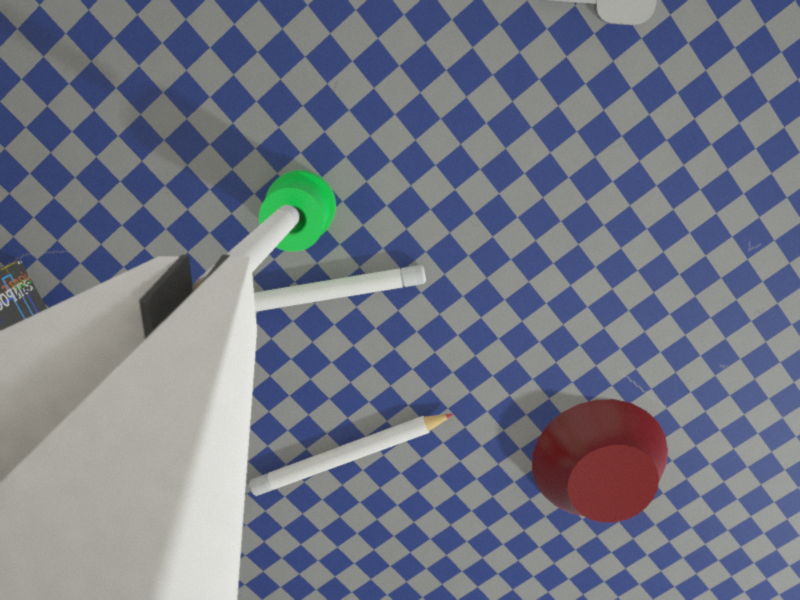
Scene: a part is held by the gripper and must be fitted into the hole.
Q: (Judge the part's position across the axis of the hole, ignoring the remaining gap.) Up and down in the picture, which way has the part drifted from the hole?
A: Up

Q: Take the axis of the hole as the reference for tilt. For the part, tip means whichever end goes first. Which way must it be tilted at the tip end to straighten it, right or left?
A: left

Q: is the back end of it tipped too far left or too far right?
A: left
